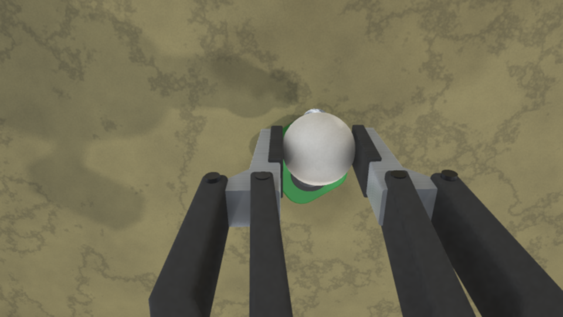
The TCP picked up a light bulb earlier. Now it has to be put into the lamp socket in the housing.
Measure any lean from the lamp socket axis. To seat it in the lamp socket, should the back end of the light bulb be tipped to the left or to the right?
right
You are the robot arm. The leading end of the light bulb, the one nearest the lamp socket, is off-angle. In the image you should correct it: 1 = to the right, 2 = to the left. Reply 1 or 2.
2
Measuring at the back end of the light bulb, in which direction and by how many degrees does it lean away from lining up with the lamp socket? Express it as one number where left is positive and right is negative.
+2°
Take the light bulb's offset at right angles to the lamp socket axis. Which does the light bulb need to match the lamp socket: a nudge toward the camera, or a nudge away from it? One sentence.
It needs a nudge away from the camera.
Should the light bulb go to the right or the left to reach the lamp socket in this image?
The left
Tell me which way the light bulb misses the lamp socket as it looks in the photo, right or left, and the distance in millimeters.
Right, 7 millimeters
